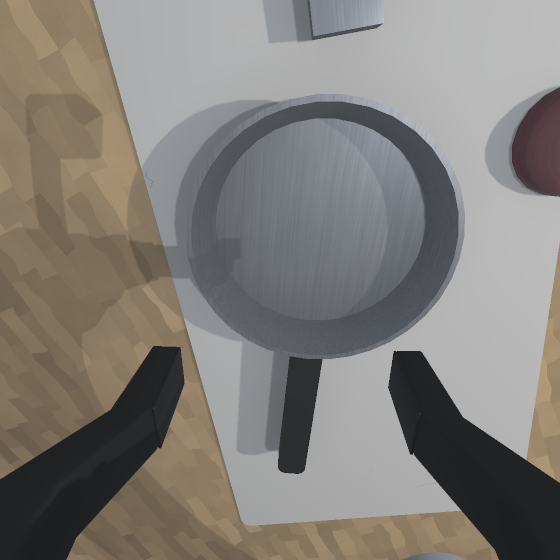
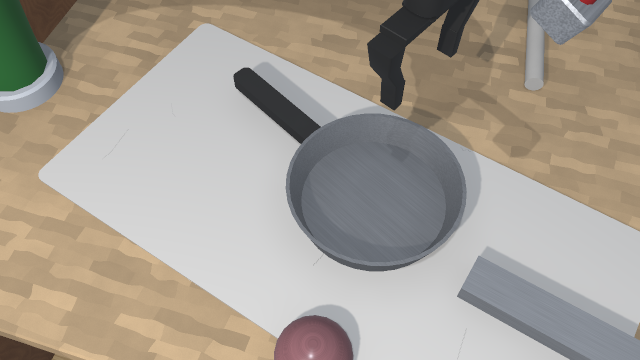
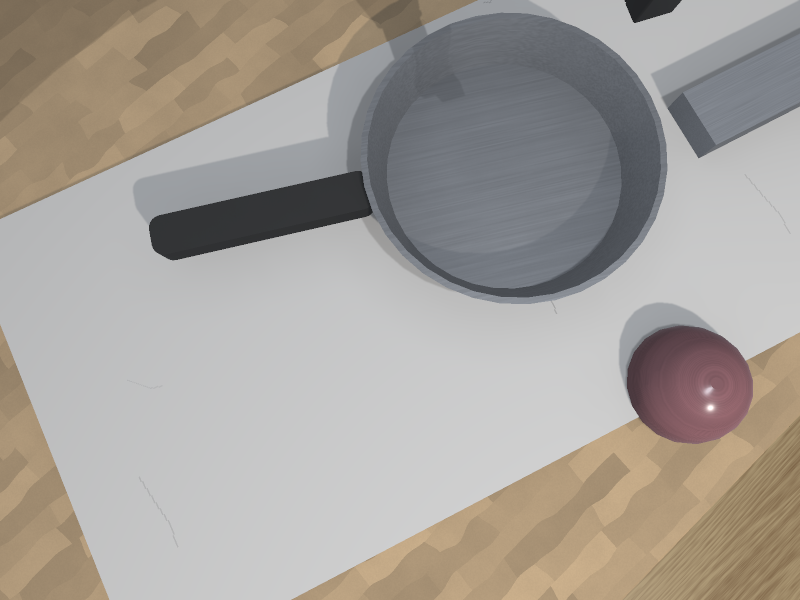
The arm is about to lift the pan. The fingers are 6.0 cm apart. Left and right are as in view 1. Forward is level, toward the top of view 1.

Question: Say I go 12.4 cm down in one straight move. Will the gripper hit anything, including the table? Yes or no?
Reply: No
